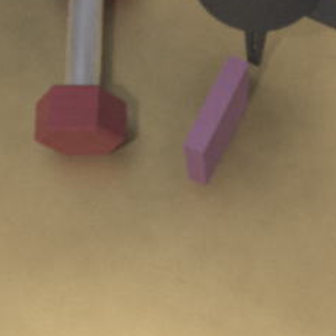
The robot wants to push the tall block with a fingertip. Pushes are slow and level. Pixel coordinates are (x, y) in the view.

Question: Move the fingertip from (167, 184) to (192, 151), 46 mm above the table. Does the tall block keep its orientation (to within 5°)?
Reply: Yes.
